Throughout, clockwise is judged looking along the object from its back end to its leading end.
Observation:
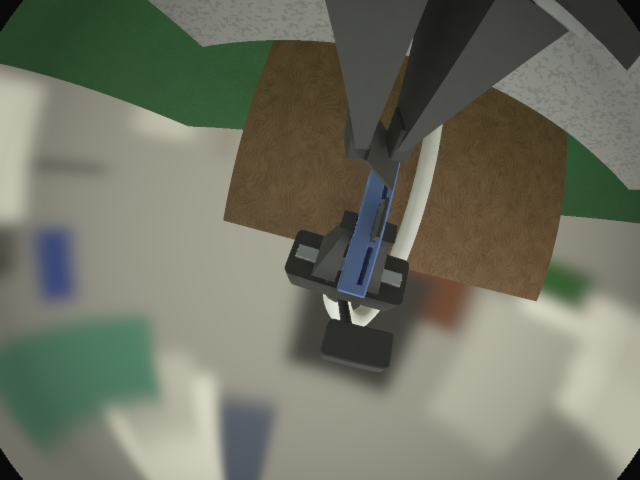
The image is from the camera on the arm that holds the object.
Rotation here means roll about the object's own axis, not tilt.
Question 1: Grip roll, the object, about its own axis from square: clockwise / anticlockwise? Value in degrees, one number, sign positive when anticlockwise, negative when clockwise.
-24
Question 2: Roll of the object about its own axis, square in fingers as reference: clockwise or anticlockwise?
Clockwise
